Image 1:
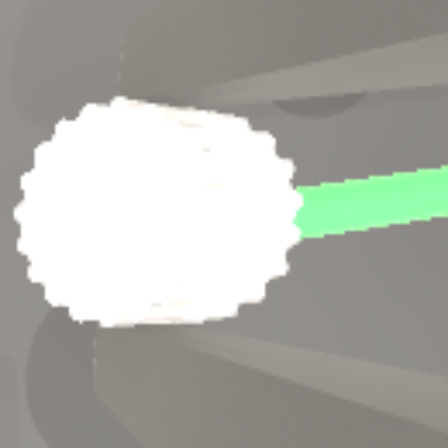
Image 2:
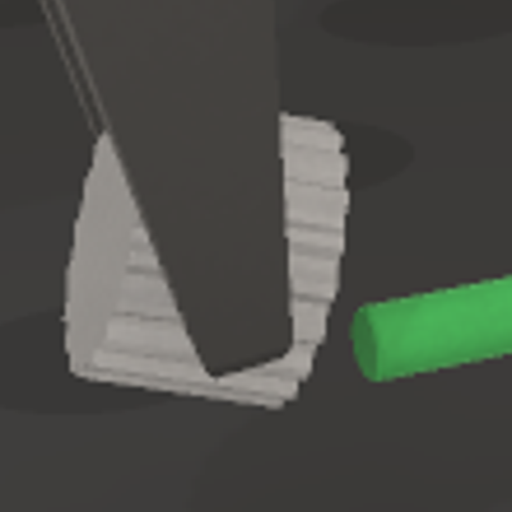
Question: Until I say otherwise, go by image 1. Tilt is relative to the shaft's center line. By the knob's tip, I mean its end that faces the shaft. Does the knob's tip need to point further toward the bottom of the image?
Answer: No
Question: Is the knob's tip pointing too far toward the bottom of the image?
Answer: Yes
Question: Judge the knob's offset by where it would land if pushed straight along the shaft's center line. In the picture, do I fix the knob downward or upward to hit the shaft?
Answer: Fix it downward in the picture.
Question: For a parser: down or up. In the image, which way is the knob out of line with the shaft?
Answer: up
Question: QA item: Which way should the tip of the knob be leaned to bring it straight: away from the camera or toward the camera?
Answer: The tip should be leaned 18.9° toward the camera.
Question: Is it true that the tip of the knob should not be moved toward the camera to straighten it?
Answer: No
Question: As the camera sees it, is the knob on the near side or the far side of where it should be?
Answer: the near side
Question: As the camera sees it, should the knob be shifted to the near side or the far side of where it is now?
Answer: the far side
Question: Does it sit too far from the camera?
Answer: No.
